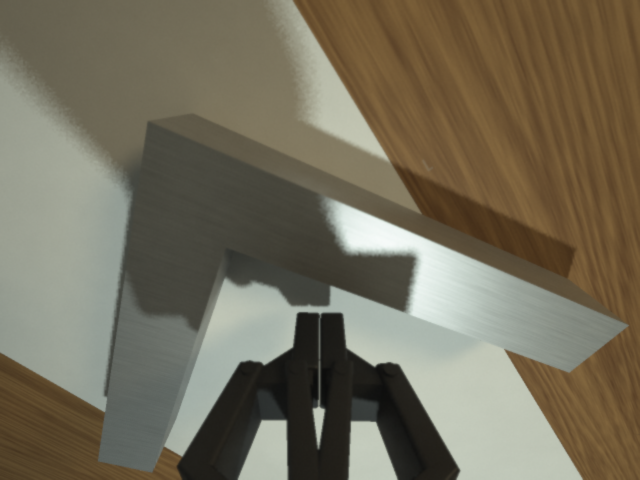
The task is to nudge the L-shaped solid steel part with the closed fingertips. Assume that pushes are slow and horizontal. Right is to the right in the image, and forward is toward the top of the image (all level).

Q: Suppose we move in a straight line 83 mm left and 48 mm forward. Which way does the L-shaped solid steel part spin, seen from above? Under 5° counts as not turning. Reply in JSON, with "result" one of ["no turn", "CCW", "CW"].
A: {"result": "no turn"}

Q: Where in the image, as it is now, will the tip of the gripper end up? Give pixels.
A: (74, 225)

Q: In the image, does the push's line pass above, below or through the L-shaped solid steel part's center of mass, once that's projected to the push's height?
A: Through it
